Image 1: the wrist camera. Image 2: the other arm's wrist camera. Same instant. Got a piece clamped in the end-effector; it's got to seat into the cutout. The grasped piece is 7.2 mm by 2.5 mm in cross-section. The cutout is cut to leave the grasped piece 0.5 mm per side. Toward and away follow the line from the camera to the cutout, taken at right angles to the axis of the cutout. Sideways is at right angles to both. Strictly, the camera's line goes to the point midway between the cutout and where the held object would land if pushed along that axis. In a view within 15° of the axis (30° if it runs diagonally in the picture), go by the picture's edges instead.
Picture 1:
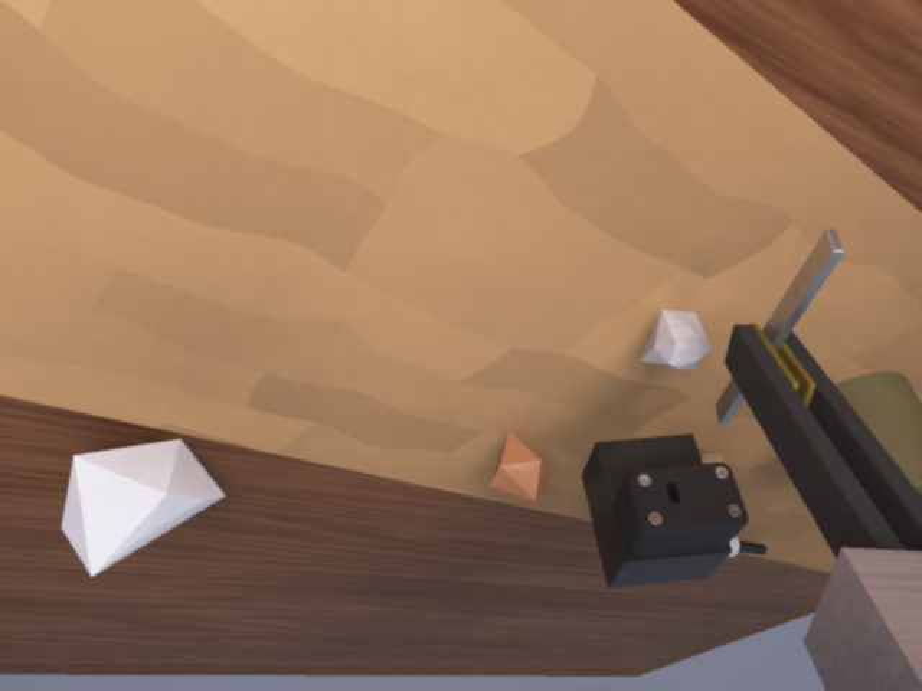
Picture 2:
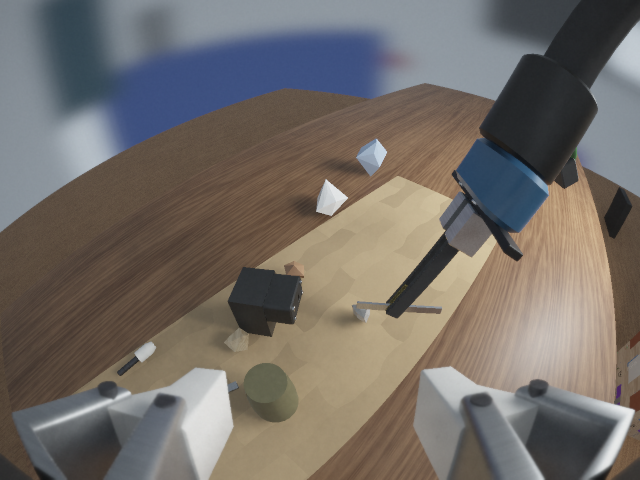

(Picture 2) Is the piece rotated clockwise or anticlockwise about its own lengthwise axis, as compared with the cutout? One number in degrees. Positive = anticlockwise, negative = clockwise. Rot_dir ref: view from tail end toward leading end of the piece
-9
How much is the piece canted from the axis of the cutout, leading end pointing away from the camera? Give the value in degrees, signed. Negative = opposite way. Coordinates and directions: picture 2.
0
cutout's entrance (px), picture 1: x=672, y=492
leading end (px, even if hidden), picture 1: x=720, y=415
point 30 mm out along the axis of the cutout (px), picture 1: x=697, y=455
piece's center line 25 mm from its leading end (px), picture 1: x=749, y=372
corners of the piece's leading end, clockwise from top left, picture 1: x=716, y=406, x=721, y=406, x=725, y=424, x=719, y=423
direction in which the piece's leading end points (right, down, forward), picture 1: [-0.04, 0.57, 0.82]
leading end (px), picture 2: x=356, y=304
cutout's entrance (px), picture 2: x=298, y=297
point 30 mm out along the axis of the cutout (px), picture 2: x=330, y=300
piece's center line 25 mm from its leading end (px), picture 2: x=383, y=306
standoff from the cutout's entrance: 54.2 mm
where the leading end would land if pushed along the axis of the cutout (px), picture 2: x=298, y=298
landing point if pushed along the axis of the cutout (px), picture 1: x=672, y=487
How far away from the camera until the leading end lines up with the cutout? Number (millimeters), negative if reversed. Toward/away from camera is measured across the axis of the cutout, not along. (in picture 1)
-1.6
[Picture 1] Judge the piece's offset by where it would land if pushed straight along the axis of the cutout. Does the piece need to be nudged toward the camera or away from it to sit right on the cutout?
Toward it
